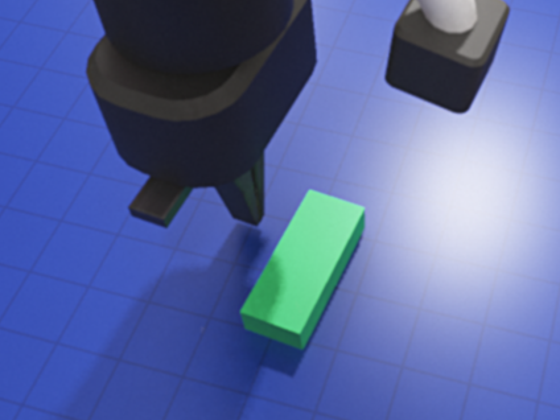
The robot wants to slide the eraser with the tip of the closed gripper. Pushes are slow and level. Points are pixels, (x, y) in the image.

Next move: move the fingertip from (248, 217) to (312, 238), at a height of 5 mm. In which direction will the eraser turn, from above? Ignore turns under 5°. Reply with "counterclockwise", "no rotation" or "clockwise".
clockwise
